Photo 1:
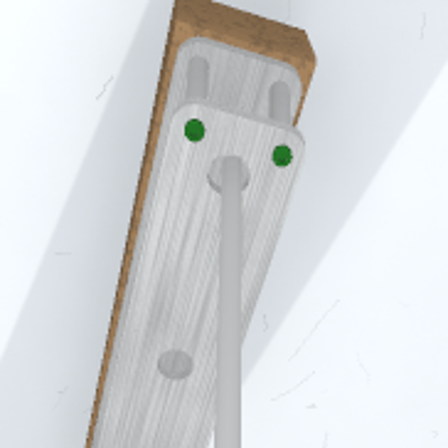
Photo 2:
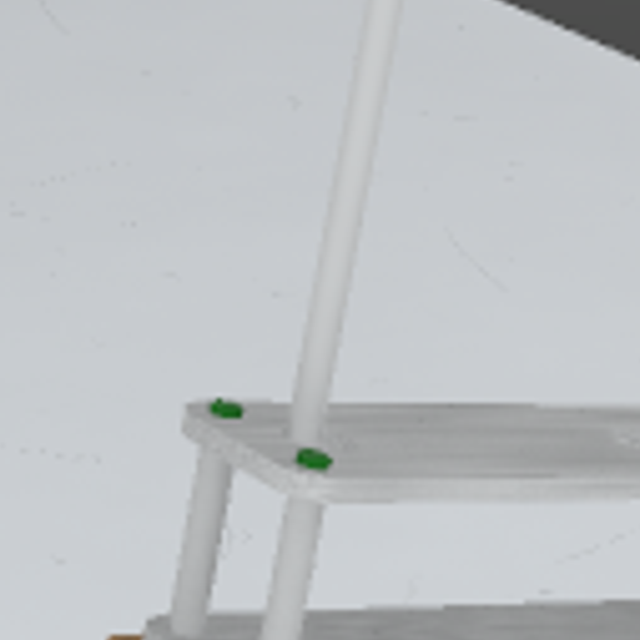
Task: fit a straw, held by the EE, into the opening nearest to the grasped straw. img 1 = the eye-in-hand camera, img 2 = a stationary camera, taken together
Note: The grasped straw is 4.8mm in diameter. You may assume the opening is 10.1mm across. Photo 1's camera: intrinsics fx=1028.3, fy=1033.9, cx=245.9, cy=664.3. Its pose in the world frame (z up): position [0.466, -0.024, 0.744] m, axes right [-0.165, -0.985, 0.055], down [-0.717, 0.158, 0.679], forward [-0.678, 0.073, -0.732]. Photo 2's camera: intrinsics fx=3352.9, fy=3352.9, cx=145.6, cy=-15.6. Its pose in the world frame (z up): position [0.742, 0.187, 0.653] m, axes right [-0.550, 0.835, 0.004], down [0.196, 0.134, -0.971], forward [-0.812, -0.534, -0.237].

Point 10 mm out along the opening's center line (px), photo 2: (333, 365)
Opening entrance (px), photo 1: (228, 175)
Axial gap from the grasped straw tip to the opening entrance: 0.3 mm
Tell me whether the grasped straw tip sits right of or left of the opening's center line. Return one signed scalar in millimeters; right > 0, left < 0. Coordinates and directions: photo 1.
0.7
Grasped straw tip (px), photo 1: (232, 165)
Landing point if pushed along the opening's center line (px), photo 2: (302, 439)
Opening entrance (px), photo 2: (319, 439)
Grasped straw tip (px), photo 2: (303, 436)
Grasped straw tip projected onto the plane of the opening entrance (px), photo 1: (232, 164)
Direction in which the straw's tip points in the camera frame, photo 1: [0.00, -0.81, 0.59]
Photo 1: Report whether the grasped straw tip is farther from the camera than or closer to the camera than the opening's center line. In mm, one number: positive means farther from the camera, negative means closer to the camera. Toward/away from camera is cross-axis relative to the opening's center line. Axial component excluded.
-2.5
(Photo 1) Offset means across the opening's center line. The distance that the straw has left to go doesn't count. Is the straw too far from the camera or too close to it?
Too close to the camera, by 2.5 mm.
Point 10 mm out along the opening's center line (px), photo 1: (228, 198)
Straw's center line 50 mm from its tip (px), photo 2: (373, 63)
